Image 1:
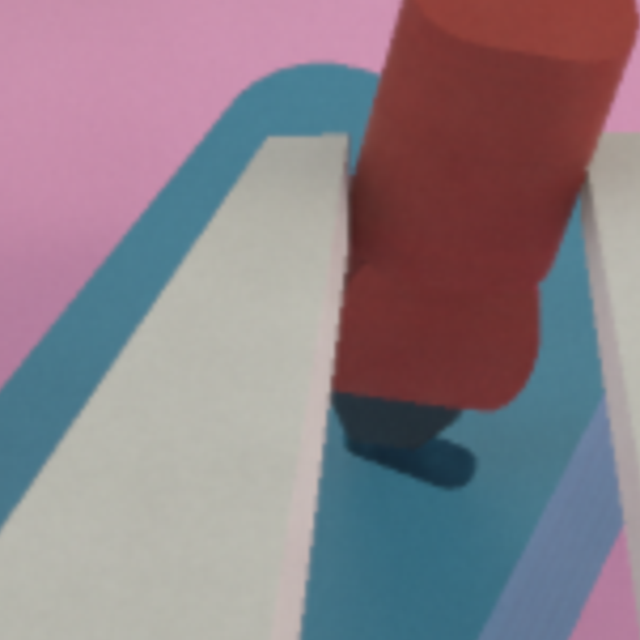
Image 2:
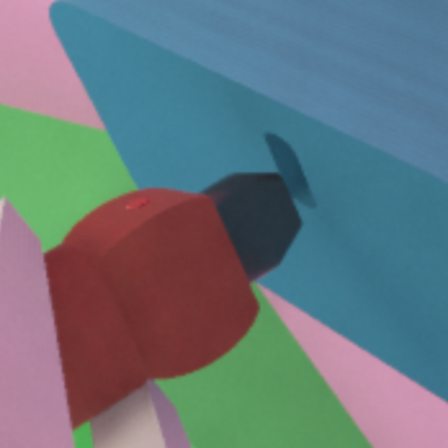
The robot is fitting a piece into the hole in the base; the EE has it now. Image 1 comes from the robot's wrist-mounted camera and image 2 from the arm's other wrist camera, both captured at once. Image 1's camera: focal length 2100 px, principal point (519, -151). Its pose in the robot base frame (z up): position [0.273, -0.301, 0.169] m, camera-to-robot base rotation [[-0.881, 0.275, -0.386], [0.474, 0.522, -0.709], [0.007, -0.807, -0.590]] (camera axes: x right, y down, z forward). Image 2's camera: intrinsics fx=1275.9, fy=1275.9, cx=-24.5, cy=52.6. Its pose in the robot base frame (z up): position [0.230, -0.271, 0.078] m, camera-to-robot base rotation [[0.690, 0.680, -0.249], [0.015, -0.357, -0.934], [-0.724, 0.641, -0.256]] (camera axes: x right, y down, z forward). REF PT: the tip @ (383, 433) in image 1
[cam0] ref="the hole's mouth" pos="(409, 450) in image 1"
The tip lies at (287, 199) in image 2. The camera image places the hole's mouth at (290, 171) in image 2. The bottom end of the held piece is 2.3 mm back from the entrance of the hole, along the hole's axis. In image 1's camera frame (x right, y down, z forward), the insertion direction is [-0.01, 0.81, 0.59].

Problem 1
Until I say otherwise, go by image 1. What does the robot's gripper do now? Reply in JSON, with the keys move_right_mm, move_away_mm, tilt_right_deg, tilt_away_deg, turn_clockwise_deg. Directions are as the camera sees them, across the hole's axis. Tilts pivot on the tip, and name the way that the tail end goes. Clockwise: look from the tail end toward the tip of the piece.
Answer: {"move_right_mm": 2.0, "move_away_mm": -0.1, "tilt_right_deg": -14, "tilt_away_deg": 1, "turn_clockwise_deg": 26}
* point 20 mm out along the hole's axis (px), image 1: (403, 283)
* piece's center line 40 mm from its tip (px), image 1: (499, 77)
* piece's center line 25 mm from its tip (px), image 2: (96, 317)
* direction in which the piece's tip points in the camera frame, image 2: [0.85, -0.44, 0.30]
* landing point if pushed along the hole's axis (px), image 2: (301, 185)
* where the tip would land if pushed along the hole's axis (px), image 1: (384, 451)
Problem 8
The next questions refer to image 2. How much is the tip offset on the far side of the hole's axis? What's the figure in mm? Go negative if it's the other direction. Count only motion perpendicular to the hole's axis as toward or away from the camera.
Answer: 0.9
